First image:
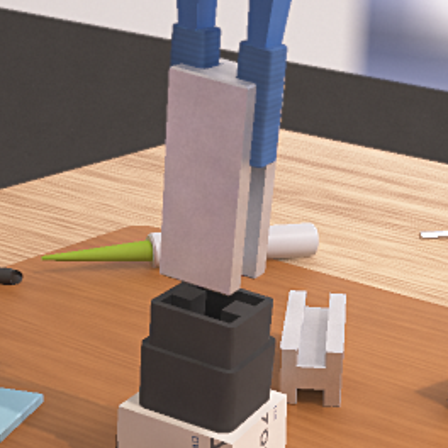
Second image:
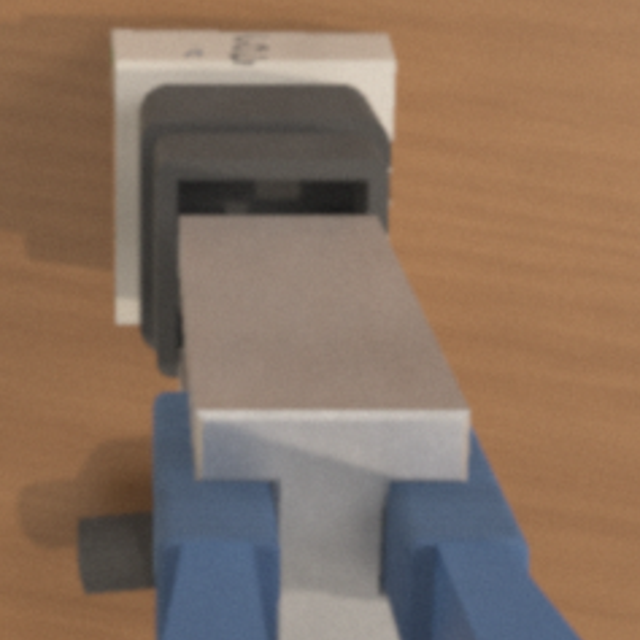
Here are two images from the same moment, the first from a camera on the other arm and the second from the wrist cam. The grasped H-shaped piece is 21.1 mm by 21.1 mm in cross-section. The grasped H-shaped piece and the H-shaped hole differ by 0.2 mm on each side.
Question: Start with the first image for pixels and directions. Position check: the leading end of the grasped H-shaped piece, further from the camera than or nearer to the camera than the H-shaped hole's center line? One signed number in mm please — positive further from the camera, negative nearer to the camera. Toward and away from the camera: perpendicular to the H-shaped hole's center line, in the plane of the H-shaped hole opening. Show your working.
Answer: The first image: tip at [213, 274], H-shaped hole at [213, 300]
The second image: tip at [276, 307], H-shaped hole at [271, 270]
Let g be the gap along the axis, d the offset away from the first image's camera, and s the offset to the right in the first image
s ≈ -0.7 mm
In the first image it looks 7.0 mm out along the axis: 0.92 g + 0.4 d = 7.0
In the second image it looks 4.0 mm out along the axis: 0.32 g - 0.92 d - 0.21 s = 4.0
Solving: g = 8.2 mm, d = -1.3 mm
Answer: -1.3
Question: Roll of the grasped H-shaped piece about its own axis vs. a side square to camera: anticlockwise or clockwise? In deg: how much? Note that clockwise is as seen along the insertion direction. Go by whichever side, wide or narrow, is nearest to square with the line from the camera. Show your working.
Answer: Across its tip, its midline runs from [180, 264] to [245, 284]
Square to the camera, that would run from [176, 270] to [249, 278]
So it's rolled about 27° clockwise
Answer: Clockwise, 27°
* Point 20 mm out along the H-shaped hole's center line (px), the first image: [219, 232]
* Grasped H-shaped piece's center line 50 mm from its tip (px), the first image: [227, 88]
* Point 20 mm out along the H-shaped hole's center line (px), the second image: [285, 331]
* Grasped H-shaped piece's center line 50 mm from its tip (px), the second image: [323, 512]
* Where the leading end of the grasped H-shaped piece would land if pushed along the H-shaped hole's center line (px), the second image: [270, 283]
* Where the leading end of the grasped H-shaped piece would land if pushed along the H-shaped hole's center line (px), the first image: [210, 302]
